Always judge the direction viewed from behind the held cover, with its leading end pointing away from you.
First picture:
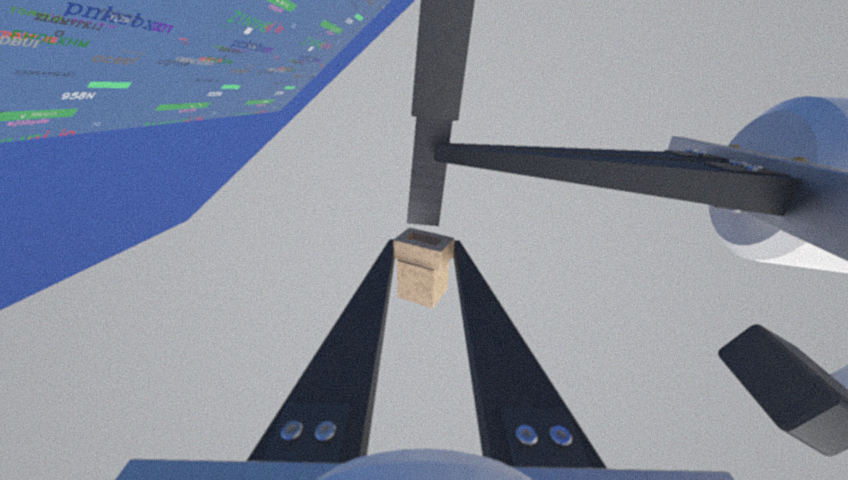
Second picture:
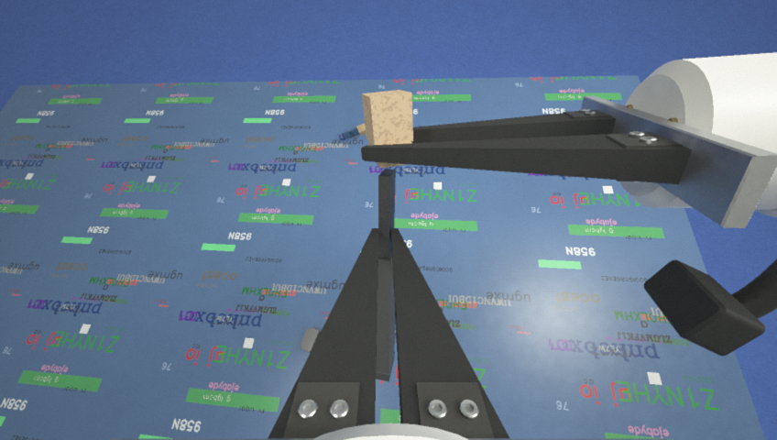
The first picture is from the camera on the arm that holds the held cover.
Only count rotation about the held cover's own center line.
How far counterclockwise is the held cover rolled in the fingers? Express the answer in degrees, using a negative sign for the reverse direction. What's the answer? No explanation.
27
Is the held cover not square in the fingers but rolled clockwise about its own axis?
no
